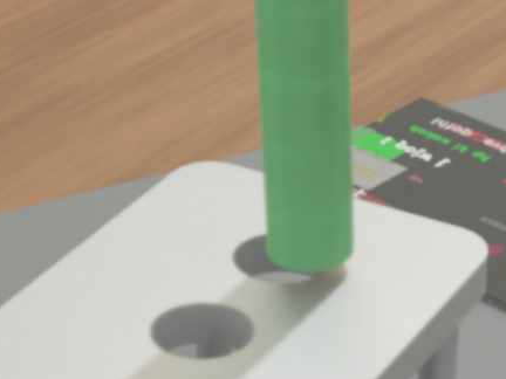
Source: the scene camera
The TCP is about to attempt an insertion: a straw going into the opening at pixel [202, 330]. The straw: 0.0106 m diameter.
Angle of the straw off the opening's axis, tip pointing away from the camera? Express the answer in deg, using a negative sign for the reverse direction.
0.2
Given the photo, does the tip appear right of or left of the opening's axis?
Right
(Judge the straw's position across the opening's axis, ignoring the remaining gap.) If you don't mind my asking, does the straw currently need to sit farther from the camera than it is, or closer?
closer
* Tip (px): x=310, y=248
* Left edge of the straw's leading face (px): x=266, y=250
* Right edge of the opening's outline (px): x=254, y=330
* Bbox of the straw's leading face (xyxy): [267, 226, 354, 271]
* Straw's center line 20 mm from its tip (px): x=305, y=100
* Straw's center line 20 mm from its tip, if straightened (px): x=312, y=99
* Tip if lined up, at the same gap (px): x=201, y=313
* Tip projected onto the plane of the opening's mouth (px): x=310, y=265
